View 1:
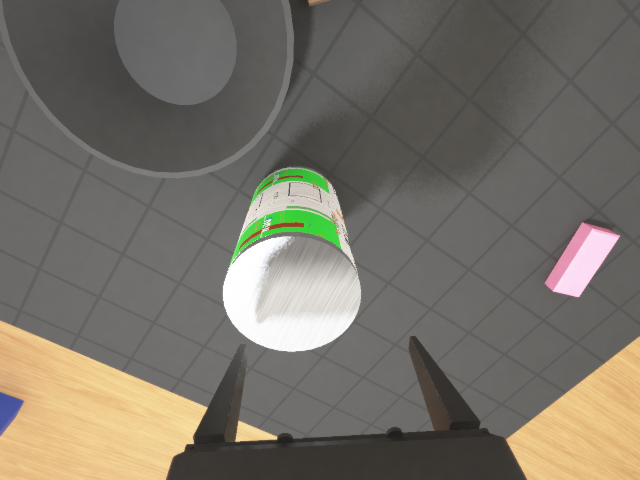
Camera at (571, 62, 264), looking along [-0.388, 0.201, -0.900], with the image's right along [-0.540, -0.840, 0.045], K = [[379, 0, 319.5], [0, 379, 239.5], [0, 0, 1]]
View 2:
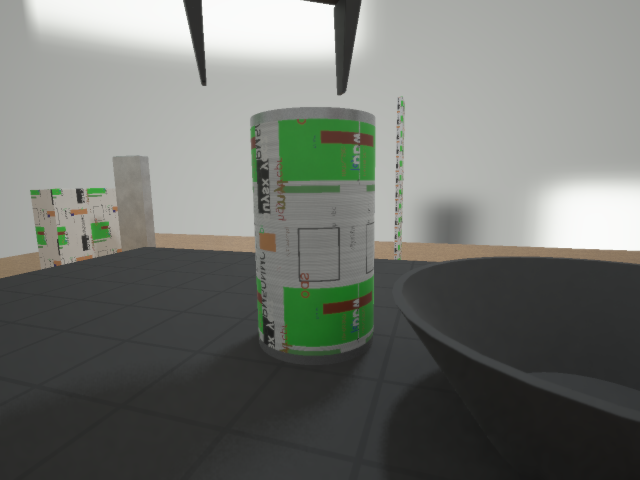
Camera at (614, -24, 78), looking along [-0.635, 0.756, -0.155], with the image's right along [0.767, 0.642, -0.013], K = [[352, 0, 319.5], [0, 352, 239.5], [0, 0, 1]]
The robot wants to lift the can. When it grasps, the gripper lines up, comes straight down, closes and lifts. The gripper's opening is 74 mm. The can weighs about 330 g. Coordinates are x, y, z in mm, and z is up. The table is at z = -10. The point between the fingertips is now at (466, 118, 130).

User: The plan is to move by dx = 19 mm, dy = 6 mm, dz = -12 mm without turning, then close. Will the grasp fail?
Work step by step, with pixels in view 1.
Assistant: Open fingertips: (213, 311) and (372, 305)
Their height above the table: 128 mm
Way in: clear.
Between the pads: nothing. They close 6 mm short of it.
Answer: Yes.
